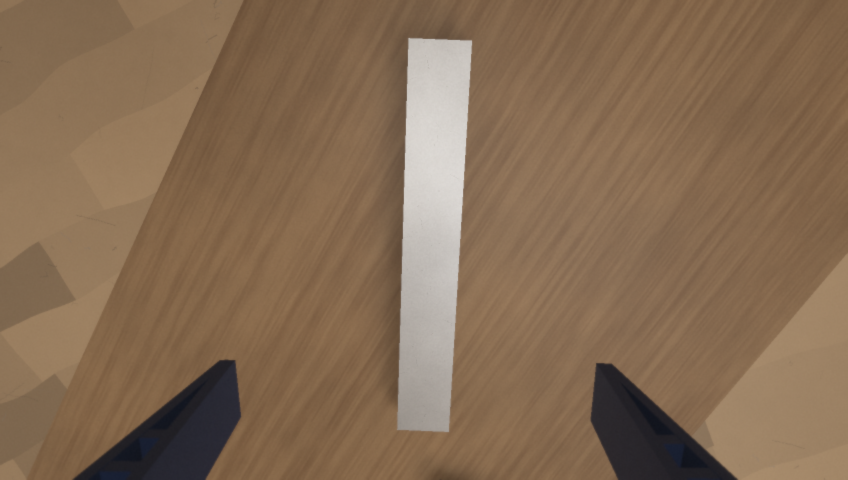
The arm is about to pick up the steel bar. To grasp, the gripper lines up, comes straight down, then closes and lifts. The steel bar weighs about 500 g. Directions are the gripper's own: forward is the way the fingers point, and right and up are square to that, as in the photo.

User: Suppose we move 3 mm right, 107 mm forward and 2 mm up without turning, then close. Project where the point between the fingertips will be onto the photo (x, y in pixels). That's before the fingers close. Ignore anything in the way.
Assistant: (429, 253)

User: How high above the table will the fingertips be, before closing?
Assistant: 3 mm

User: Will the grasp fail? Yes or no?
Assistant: No

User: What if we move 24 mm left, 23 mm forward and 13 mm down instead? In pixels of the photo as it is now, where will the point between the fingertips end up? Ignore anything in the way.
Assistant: (336, 387)

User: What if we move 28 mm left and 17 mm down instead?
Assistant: (306, 447)

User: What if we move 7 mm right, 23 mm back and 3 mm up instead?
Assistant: (445, 441)

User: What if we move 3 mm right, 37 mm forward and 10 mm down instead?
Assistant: (426, 354)
